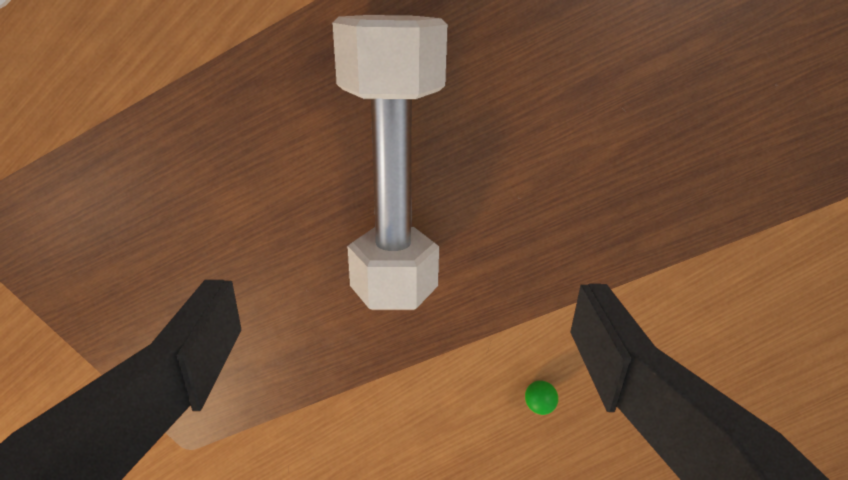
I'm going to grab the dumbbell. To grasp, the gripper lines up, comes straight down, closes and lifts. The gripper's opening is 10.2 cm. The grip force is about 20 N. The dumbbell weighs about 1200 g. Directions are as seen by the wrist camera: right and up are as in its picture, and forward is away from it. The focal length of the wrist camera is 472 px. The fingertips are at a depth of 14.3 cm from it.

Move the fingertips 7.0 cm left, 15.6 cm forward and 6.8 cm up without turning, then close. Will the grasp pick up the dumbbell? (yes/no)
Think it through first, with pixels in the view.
Open fingertips: (224, 162) and (386, 165)
Their height above the table: 2.1 cm
Way in: a finger hits the dumbbell at (391, 188).
Answer: no

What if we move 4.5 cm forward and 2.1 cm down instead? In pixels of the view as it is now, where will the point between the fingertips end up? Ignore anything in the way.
(411, 343)

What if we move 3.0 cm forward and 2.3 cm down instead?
(410, 359)

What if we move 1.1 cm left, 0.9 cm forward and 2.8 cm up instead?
(375, 216)

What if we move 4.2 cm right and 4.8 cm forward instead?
(516, 290)

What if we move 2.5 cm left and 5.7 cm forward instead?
(353, 287)

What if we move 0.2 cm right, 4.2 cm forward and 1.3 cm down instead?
(417, 324)

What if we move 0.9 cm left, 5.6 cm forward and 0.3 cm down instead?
(392, 294)

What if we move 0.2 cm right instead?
(415, 306)
